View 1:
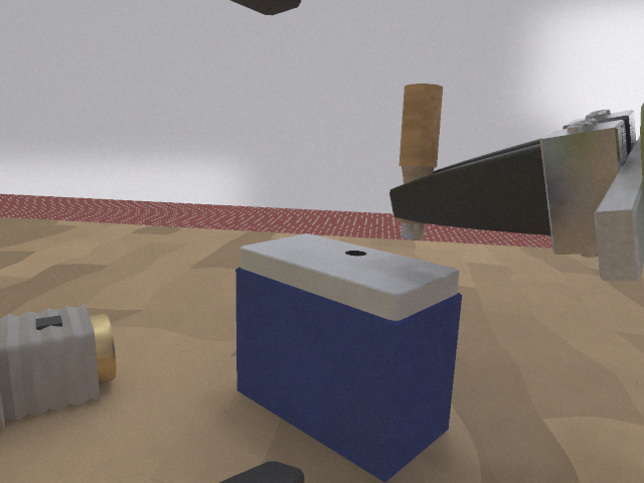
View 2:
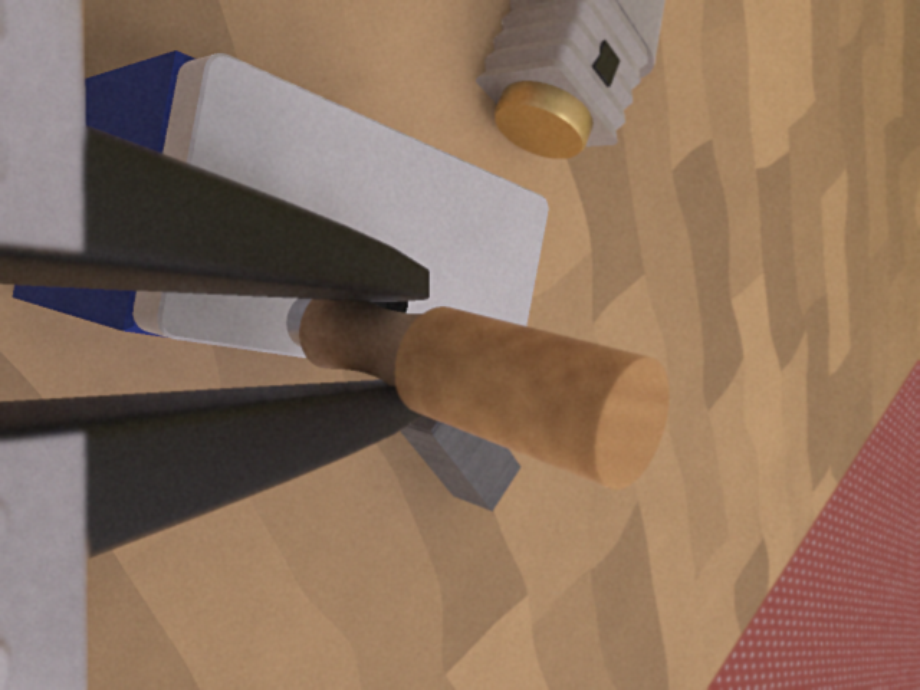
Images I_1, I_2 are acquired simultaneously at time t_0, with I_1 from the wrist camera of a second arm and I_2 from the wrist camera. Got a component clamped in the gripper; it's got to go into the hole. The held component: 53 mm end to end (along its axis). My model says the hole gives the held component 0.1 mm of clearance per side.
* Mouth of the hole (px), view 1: [355, 253]
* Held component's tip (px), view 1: [412, 238]
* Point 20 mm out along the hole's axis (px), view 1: [358, 201]
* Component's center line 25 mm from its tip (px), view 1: [417, 168]
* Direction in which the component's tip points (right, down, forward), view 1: [-0.05, 0.99, 0.14]
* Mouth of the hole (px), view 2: [389, 303]
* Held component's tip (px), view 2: [309, 319]
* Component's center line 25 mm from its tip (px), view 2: [432, 359]
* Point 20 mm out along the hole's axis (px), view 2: [473, 315]
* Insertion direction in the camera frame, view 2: [-0.70, -0.13, 0.70]
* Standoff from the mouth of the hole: 0.009 m
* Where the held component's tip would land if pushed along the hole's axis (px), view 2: [275, 313]
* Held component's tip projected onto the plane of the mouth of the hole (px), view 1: [410, 262]
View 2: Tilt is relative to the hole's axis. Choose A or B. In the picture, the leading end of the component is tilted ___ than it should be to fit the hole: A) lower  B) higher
B
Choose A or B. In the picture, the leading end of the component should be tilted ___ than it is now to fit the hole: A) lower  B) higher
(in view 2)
A
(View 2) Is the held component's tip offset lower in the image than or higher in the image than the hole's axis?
Lower
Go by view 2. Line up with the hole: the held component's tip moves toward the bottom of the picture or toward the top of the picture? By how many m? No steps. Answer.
0.005 m up
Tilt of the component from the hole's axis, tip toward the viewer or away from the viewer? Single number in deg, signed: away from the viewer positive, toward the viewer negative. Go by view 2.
-3
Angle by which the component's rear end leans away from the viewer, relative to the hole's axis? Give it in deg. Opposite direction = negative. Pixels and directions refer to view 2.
3
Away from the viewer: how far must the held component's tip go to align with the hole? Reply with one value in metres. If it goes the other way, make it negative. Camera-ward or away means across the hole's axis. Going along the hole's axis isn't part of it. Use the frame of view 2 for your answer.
0.022
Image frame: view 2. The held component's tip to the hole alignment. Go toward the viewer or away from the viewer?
Away
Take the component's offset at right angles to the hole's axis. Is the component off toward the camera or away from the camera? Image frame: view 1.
toward the camera
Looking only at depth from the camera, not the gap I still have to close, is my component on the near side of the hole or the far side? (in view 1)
It's on the near side.
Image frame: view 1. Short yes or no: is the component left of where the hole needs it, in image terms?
No
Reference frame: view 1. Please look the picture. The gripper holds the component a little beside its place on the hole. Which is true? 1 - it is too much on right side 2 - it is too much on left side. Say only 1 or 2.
1
